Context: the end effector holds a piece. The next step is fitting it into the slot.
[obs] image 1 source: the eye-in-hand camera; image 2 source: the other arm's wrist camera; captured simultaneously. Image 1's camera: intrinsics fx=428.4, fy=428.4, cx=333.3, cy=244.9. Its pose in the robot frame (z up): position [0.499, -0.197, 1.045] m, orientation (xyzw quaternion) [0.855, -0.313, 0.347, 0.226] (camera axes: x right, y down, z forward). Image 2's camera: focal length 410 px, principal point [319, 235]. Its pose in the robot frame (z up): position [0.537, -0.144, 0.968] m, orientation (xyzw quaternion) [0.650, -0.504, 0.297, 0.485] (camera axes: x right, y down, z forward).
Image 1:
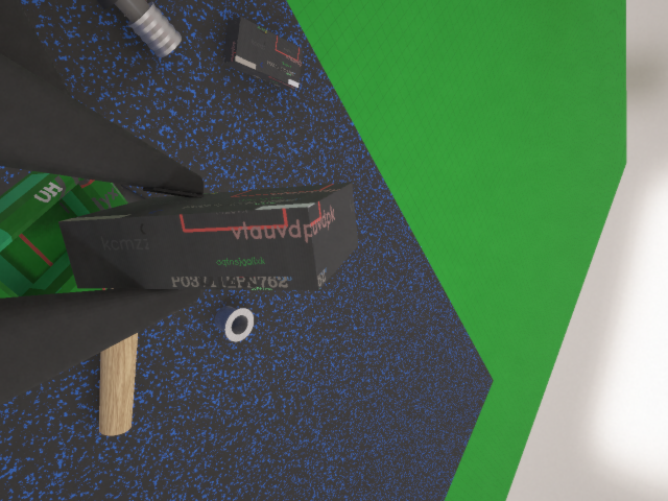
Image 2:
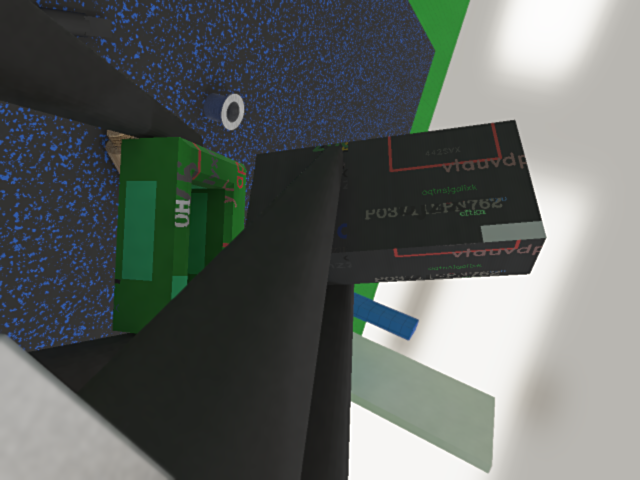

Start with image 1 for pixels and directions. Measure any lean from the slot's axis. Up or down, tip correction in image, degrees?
Up 3.0°
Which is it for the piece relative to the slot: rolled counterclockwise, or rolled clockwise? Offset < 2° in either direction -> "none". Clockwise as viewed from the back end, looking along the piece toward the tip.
Clockwise
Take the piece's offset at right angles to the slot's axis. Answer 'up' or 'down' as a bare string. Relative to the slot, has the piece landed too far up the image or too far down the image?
up
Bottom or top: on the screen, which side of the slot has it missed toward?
top
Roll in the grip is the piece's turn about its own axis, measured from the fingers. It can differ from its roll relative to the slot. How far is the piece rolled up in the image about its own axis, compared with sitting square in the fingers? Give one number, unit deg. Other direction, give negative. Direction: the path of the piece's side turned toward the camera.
-16.8
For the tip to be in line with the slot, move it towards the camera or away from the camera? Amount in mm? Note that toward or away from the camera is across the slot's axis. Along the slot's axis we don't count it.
Towards, 8 mm
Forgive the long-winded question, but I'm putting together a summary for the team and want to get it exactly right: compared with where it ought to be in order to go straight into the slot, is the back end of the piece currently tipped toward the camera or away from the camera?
Away
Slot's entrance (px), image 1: [62, 245]
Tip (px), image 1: [117, 238]
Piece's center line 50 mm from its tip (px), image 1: [261, 232]
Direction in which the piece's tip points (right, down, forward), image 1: [-0.95, 0.03, 0.32]
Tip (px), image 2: [260, 220]
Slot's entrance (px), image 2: [212, 244]
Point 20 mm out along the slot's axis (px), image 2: [275, 247]
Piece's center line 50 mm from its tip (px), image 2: [434, 204]
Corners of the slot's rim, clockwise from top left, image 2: [196, 178], [230, 188], [225, 301], [190, 311]
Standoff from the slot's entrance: 14 mm
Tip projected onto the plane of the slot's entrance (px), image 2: [220, 219]
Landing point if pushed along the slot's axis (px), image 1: [88, 237]
